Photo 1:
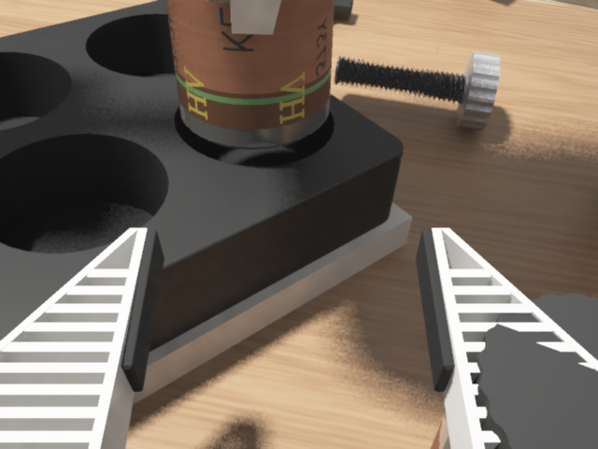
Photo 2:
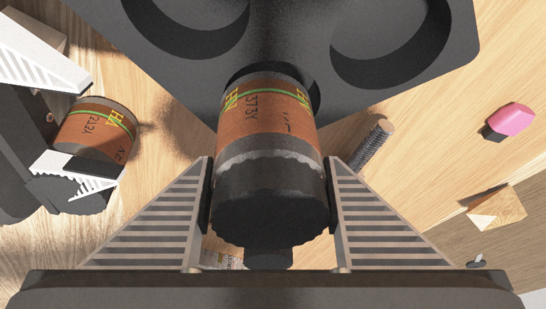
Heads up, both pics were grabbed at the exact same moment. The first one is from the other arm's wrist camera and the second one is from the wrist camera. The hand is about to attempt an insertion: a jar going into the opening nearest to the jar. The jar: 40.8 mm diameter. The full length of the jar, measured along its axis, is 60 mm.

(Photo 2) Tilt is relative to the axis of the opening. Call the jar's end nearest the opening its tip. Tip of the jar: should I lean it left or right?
Right.
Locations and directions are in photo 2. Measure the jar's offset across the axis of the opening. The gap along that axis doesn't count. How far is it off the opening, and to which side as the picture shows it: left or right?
2.8 mm to the left
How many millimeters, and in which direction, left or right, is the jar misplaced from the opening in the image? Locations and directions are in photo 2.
2.8 mm, left
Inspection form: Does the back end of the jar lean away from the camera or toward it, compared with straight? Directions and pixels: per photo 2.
The back end leans 3.3° toward the camera.
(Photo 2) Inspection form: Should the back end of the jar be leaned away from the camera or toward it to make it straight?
The back end should be leaned 3.3° away from the camera.
